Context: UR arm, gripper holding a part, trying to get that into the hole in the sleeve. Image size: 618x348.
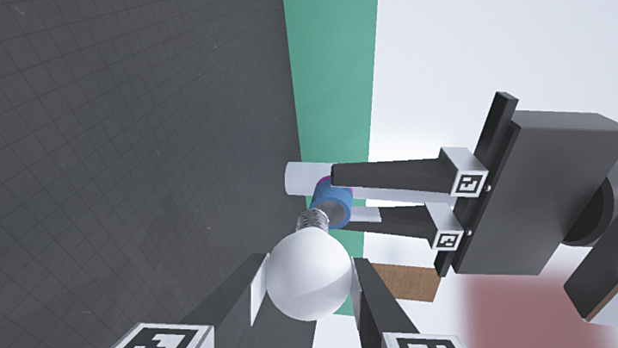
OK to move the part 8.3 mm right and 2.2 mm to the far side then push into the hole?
Not yet. Swing the part's back end 6 degrees left and 3 degrees to the far side, pivoting on its leading end. Then make that move, and push it straight in.
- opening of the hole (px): (329, 213)
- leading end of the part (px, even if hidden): (313, 219)
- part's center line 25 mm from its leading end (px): (310, 251)
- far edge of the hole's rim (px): (326, 225)
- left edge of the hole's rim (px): (314, 210)
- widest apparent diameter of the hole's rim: 32 px
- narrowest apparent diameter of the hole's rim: 25 px
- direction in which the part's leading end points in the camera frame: [0.02, -0.55, 0.84]
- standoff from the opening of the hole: 11.5 mm
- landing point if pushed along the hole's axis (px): (316, 207)
